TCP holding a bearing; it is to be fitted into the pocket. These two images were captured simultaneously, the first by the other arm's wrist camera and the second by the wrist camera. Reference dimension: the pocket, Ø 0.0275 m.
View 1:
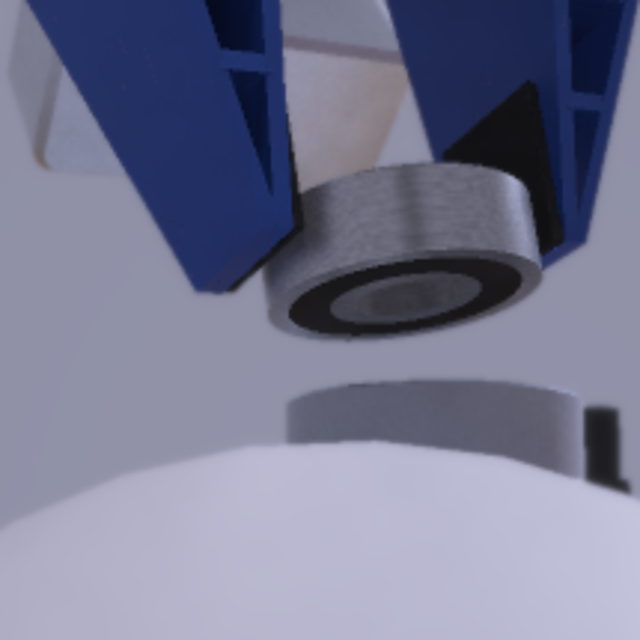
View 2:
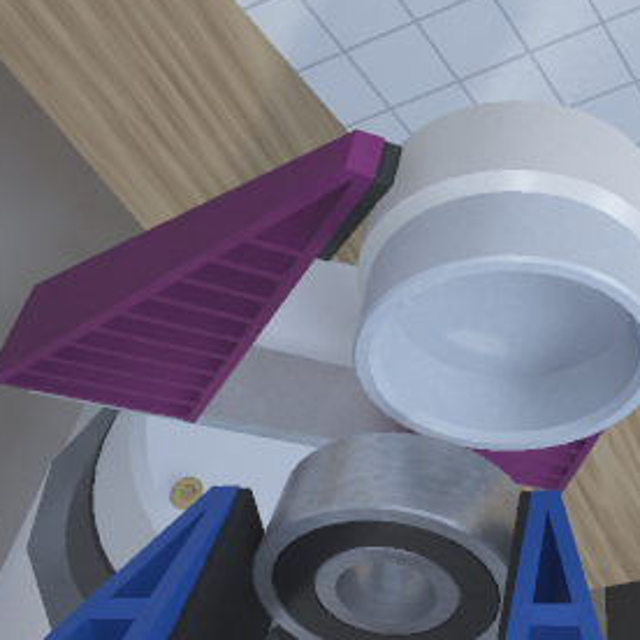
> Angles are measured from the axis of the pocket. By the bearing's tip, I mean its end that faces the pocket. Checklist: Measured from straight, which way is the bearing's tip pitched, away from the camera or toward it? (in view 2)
The tip is pitched 7° away from the camera.
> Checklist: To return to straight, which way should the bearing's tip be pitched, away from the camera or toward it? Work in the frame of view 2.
The tip should be pitched 7° toward the camera.
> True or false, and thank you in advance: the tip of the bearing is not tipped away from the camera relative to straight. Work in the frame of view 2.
False
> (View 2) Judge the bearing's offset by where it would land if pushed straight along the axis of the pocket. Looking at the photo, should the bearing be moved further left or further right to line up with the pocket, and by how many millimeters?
Further right, 9.2 mm
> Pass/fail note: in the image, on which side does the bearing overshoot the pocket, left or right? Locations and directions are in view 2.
Left
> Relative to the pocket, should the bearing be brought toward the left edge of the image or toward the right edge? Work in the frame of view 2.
It should be brought toward the right edge.
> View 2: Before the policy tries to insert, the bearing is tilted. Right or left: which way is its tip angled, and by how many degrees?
Right, 6 degrees
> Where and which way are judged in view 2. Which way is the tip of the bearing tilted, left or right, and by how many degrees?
Right, 6 degrees
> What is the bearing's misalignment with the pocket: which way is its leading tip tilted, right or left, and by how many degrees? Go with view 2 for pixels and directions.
Right, 6 degrees
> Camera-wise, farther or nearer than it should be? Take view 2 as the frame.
Farther
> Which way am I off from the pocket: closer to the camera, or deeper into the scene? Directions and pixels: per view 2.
Deeper into the scene.
